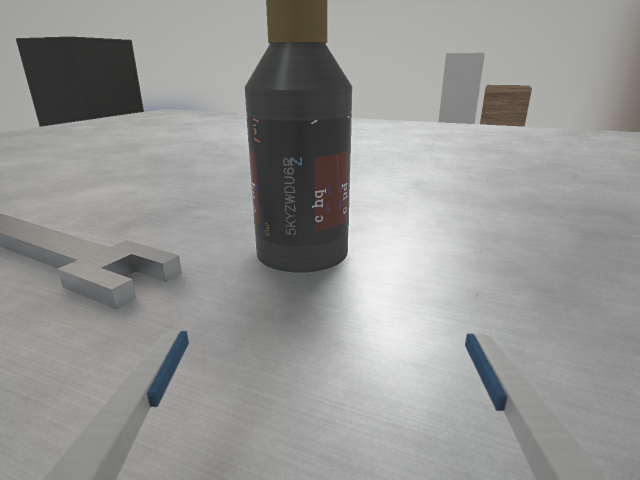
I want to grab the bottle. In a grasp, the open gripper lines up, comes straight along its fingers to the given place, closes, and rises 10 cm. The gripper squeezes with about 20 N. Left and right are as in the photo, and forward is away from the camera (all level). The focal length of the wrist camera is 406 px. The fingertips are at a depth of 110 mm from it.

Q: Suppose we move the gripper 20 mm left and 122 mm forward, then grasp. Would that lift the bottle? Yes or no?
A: Yes

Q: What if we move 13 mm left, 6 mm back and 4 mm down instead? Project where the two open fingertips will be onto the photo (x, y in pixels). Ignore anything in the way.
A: (132, 362) and (419, 365)

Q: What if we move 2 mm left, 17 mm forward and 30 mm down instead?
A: (209, 377) and (430, 380)
